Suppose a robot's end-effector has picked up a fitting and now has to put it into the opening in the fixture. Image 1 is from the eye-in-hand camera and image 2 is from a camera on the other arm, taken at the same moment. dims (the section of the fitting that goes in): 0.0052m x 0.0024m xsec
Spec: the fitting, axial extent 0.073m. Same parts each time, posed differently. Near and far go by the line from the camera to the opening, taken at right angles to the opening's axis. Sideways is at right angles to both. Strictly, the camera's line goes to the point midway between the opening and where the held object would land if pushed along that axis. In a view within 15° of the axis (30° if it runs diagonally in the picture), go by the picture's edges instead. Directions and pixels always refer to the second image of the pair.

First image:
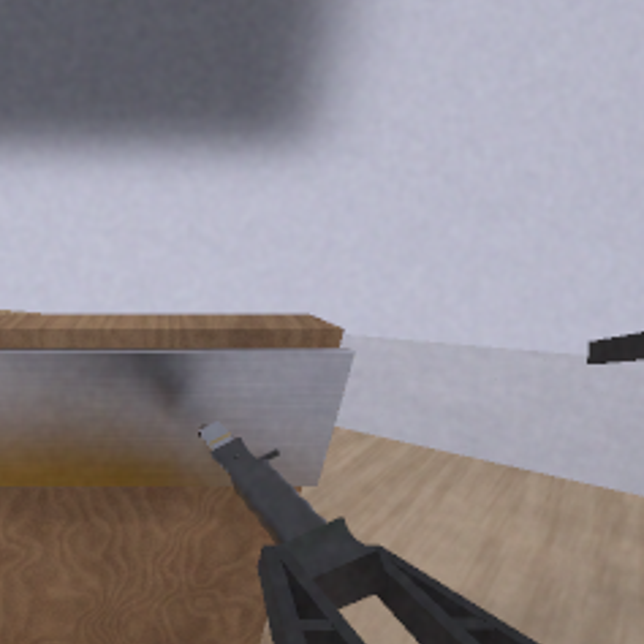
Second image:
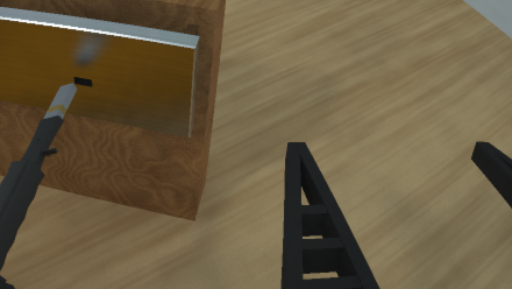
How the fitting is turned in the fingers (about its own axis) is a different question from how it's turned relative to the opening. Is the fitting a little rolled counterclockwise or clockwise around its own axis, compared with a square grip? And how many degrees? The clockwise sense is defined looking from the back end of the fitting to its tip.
Counterclockwise, 31°
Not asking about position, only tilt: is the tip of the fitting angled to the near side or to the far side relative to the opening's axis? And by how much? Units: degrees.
0°
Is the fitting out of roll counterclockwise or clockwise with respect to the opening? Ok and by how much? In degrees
Counterclockwise, 31°
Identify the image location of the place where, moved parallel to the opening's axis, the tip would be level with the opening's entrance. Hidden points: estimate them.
[75, 74]

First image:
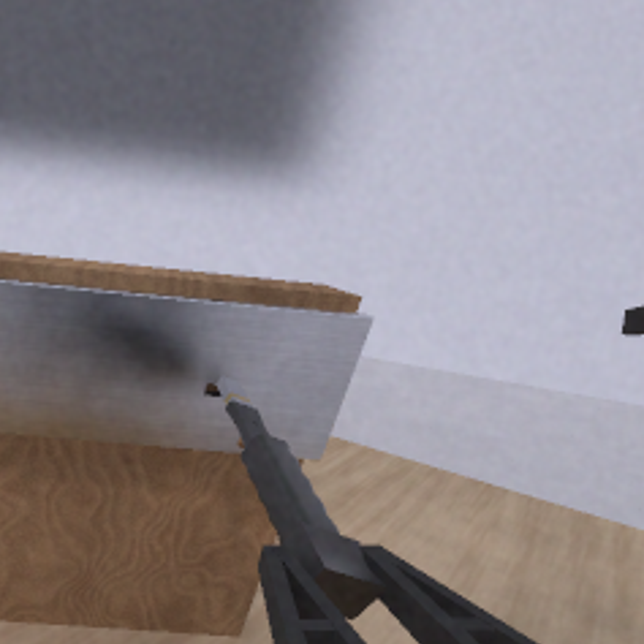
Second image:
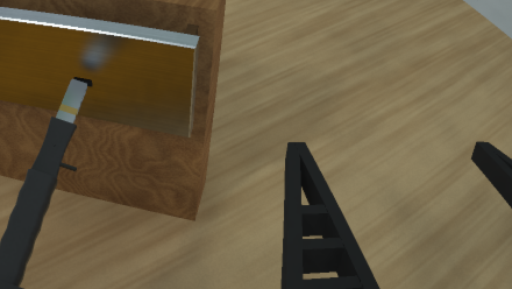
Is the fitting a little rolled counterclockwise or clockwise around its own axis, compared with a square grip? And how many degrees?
Clockwise, 20°
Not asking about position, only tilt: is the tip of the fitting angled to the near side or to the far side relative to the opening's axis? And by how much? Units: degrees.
Near side, 11°
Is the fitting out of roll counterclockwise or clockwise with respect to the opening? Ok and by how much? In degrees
Clockwise, 15°
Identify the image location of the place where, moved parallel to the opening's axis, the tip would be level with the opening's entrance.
[84, 74]

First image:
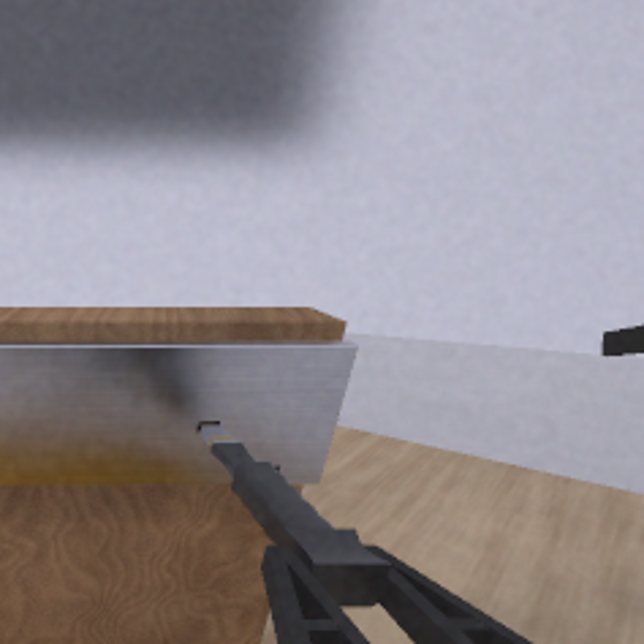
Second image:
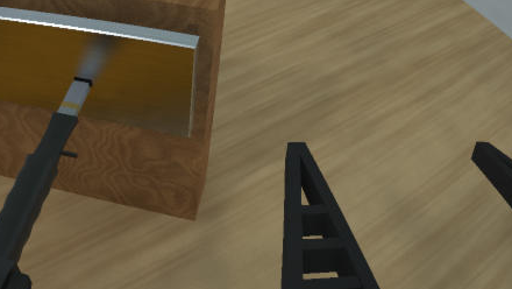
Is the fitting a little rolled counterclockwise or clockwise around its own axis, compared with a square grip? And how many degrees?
0°
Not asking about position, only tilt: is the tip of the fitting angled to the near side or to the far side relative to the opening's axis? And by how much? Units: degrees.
0°
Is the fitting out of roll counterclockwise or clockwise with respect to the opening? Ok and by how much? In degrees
0°
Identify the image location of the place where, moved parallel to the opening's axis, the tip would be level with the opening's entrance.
[83, 81]

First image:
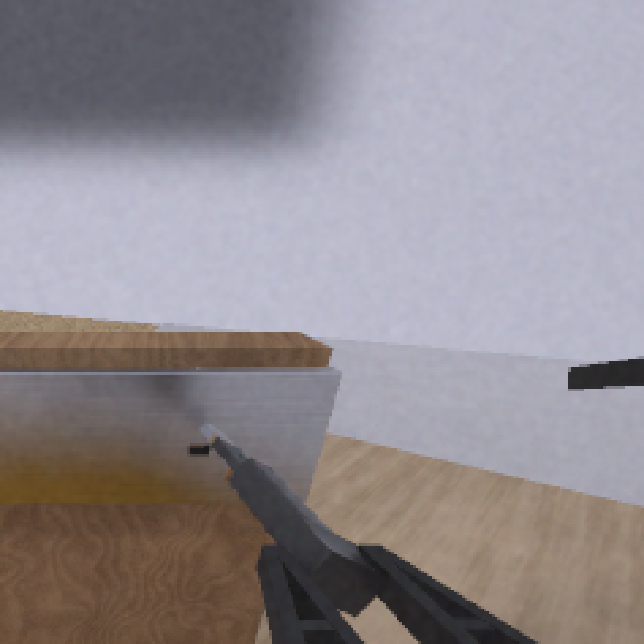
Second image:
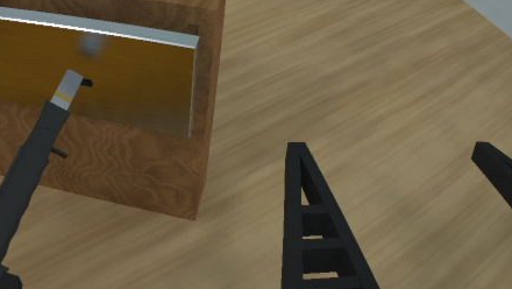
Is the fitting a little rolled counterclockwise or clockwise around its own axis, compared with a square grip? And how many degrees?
Clockwise, 27°
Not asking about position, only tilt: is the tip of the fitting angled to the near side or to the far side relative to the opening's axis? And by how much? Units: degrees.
0°
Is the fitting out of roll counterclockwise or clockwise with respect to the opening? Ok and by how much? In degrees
Clockwise, 27°
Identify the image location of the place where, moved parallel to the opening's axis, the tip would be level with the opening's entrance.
[80, 63]

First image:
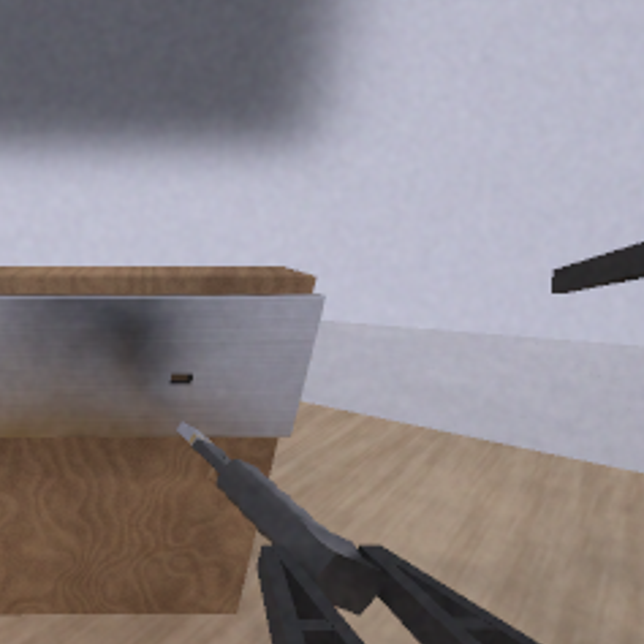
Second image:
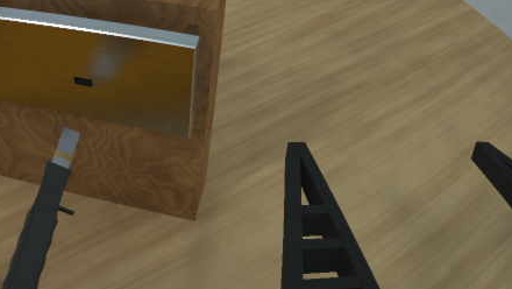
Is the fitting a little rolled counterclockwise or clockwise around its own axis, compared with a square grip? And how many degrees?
Clockwise, 25°
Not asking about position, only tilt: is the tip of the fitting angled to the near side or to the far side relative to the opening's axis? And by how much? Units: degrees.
Far side, 2°
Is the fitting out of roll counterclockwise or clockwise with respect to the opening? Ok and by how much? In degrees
Clockwise, 25°
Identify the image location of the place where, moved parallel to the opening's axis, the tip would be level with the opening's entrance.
[84, 103]

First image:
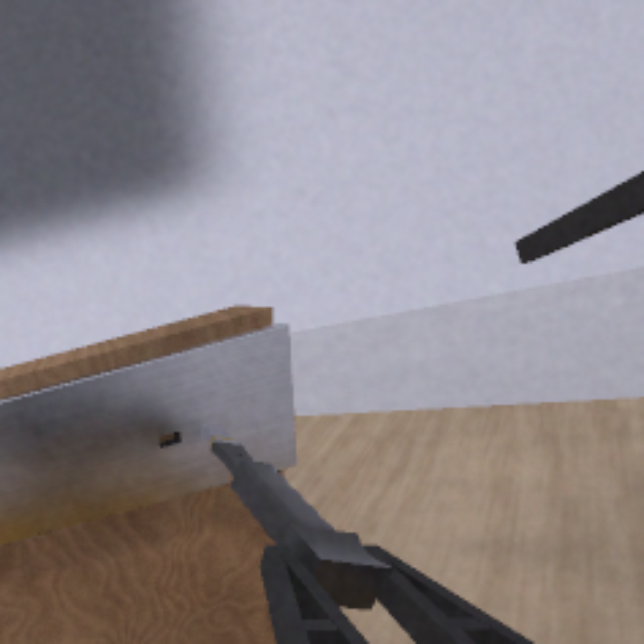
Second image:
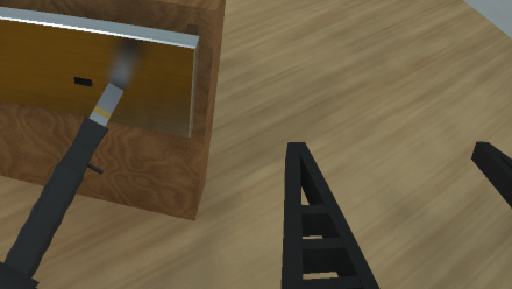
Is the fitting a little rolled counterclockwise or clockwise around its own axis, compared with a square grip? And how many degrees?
Clockwise, 8°
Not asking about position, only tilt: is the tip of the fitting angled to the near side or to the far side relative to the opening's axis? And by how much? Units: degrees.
Near side, 9°
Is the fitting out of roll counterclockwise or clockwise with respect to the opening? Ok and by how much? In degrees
Clockwise, 22°
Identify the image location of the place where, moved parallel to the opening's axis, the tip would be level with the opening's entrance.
[116, 87]
